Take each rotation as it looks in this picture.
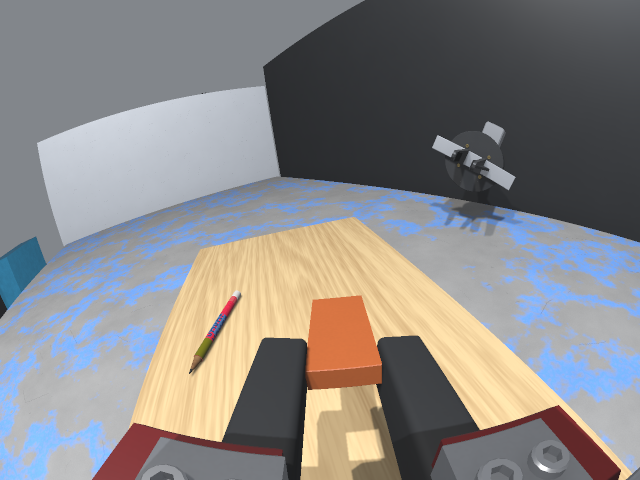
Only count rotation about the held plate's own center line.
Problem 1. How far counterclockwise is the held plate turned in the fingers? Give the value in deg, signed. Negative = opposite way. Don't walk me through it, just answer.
+5.7
